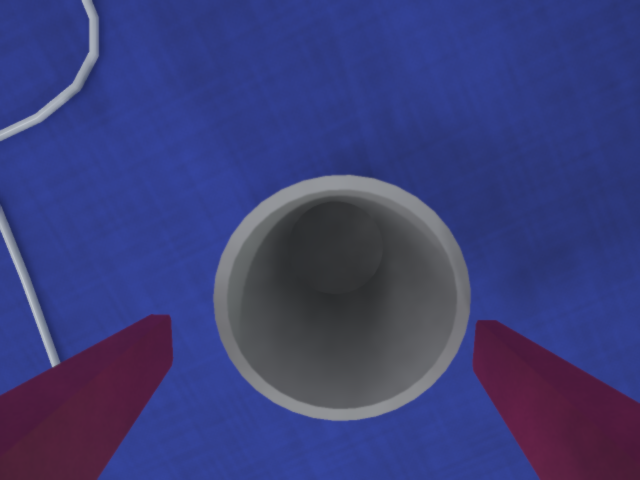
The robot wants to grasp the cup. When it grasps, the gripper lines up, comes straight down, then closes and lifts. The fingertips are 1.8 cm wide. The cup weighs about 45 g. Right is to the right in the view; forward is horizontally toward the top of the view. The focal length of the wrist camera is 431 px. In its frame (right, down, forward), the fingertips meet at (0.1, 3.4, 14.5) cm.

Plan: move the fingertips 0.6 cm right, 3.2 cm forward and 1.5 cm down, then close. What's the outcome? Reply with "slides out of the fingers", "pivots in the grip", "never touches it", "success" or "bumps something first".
success

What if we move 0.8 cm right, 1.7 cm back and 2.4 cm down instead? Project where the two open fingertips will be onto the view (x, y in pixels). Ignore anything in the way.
(215, 353) and (470, 358)

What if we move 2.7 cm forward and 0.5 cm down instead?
(172, 259) and (474, 264)

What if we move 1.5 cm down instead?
(186, 322) and (460, 326)

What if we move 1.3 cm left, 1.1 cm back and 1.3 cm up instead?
(118, 389) and (443, 395)
